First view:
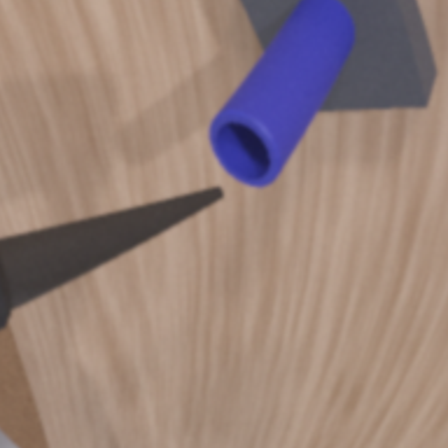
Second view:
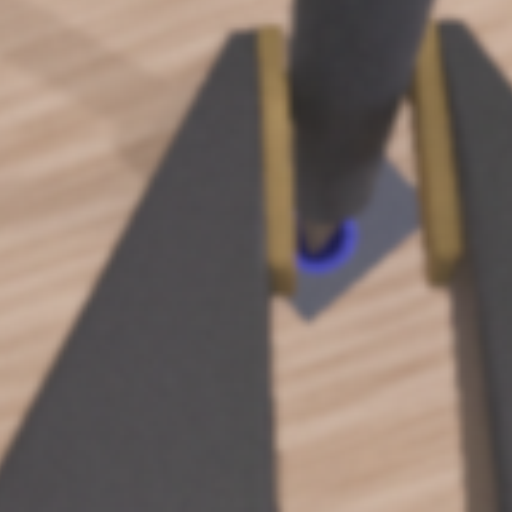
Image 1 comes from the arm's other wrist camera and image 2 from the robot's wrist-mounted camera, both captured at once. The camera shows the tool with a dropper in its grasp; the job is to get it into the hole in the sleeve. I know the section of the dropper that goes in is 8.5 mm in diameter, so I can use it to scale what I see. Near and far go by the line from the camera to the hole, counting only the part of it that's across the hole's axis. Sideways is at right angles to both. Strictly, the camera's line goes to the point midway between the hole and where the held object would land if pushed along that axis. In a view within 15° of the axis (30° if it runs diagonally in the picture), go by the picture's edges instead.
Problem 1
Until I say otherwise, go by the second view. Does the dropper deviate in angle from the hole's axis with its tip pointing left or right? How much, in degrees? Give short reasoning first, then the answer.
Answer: Tip at (313, 247)
50 mm back along its center line: (336, 133)
If it were straight, that would be at (314, 317)
The difference has a component of 21.0 px right
At about 9.38 px/mm, that's 21.0 / 9.38 = 2.2 mm
Its rear end leans asin(2.2 / 50) = 3° that way, so its tip points left
Answer: Left, 3°
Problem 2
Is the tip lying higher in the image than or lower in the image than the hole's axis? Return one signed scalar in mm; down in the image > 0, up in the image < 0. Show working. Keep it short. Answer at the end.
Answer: Tip at (313, 247), hole at (316, 234)
Gap along the axis ≈ 8.0 mm
Pushed straight in, it lands at (313, 239)
Its miss has a component of 5.0 px down in the image
Scale that way ≈ 6.45 px/mm
Offset = 5.0 / 6.45 = 0.8 mm
Answer: 0.8
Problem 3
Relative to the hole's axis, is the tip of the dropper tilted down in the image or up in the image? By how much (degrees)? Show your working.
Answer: Tip at (313, 247)
50 mm back along its center line: (336, 133)
If it were straight, that would be at (314, 317)
The difference has a component of 179.0 px up in the image
At about 9.29 px/mm, that's 179.0 / 9.29 = 19.3 mm
Its rear end leans asin(19.3 / 50) = 23° that way, so its tip points down in the image
Answer: Down, 23°
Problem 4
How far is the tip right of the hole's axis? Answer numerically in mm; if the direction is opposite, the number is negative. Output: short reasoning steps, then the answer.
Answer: Tip at (313, 247), hole at (316, 234)
Gap along the axis ≈ 8.0 mm
Pushed straight in, it lands at (313, 239)
Its miss has a component of 3.2 px left
Scale that way ≈ 6.53 px/mm
Offset = 3.2 / 6.53 = 0.5 mm
Answer: -0.5
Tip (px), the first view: (220, 192)
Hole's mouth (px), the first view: (242, 151)
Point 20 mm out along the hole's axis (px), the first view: (167, 246)
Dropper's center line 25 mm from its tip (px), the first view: (57, 255)
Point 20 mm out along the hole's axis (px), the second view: (317, 254)
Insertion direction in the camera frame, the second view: [0.05, -0.01, 1.00]
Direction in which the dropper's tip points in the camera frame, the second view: [0.00, 0.38, 0.93]
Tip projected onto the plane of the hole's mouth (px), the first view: (246, 157)
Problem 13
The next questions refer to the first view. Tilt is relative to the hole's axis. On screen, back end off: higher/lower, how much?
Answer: Higher, 23°
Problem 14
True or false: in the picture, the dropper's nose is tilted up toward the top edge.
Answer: False
